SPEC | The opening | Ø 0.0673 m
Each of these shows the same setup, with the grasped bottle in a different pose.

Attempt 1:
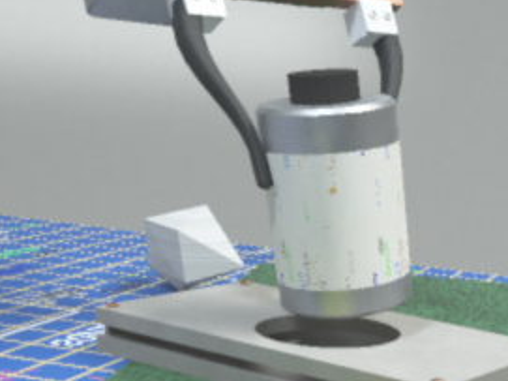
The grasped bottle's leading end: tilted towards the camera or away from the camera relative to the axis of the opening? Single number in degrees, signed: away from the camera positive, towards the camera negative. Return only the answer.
4.0
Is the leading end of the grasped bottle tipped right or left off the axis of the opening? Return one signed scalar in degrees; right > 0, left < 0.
7.7
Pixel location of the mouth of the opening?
[328, 330]
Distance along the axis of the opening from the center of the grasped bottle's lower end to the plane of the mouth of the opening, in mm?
13.3 mm

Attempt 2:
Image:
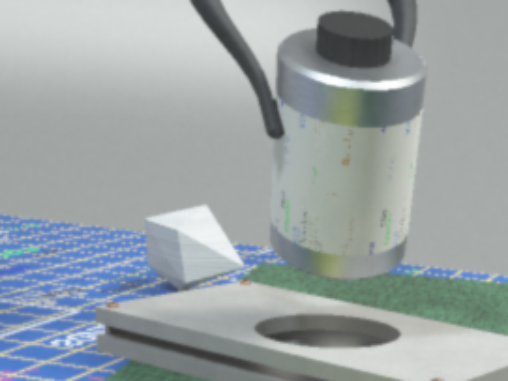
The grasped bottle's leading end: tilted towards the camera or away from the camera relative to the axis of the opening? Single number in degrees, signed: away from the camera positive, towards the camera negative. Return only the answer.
20.3
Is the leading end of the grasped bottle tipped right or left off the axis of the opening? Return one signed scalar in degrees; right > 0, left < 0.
-2.4
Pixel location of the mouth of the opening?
[328, 330]
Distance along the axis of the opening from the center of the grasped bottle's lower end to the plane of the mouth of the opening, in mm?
38.8 mm

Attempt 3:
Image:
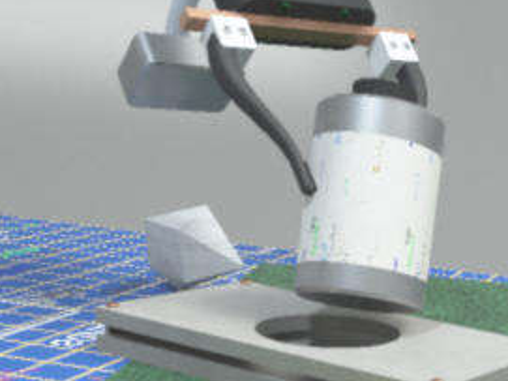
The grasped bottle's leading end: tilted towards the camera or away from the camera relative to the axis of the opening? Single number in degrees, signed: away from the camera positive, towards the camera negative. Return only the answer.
-18.8
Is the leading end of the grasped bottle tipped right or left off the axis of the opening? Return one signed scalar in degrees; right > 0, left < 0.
-5.3
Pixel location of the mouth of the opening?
[328, 330]
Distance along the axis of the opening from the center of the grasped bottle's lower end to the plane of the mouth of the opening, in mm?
11.8 mm

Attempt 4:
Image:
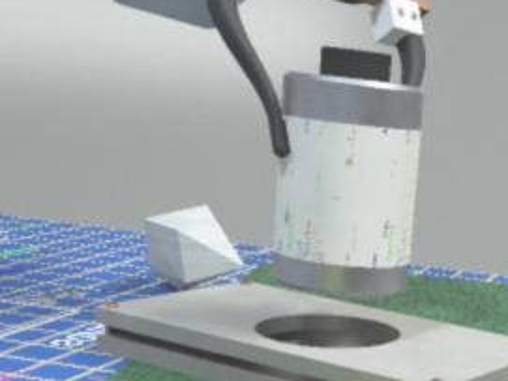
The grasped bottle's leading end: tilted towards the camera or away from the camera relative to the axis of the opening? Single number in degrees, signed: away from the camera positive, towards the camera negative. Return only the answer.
-1.6
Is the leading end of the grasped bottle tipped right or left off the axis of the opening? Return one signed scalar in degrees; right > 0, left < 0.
-2.3
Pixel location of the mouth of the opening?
[328, 330]
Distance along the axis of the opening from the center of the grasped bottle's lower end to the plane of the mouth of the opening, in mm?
22.5 mm
